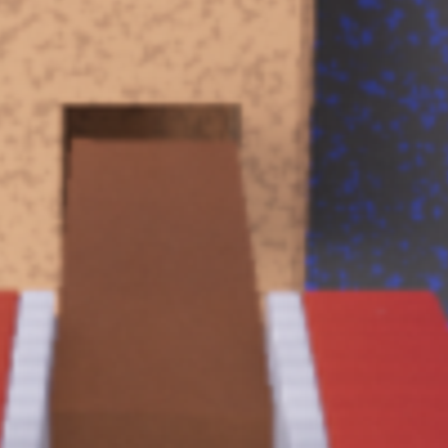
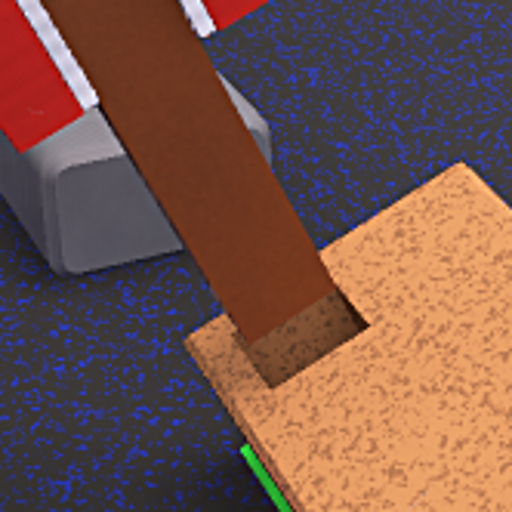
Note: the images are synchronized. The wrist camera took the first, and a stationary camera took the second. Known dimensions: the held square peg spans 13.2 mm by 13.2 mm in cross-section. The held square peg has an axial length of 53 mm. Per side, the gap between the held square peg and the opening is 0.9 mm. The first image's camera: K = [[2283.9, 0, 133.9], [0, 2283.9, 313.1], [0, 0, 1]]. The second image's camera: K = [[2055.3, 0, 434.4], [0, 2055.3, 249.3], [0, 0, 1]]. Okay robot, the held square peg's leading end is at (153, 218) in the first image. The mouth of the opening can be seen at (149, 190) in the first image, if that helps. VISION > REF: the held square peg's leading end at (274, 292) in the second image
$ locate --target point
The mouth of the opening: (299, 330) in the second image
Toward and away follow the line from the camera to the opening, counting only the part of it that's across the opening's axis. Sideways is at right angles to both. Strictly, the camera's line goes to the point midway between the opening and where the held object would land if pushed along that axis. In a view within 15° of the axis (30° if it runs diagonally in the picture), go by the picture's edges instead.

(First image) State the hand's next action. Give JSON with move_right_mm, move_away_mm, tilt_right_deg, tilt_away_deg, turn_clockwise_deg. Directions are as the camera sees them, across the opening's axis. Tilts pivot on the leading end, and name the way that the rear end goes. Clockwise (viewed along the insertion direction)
{"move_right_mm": -0.3, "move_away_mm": 0.0, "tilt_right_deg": 0, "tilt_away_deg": 0, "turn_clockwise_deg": 0}
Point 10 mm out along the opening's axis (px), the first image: (150, 230)
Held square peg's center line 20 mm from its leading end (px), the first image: (155, 309)
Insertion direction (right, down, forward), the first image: [0.00, -0.37, 0.93]
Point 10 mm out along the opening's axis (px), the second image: (267, 275)
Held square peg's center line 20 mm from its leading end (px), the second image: (206, 176)
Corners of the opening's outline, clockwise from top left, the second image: (230, 334), (326, 272), (370, 326), (271, 391)
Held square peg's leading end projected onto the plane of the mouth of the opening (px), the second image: (297, 331)
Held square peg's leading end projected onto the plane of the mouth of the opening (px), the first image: (152, 190)
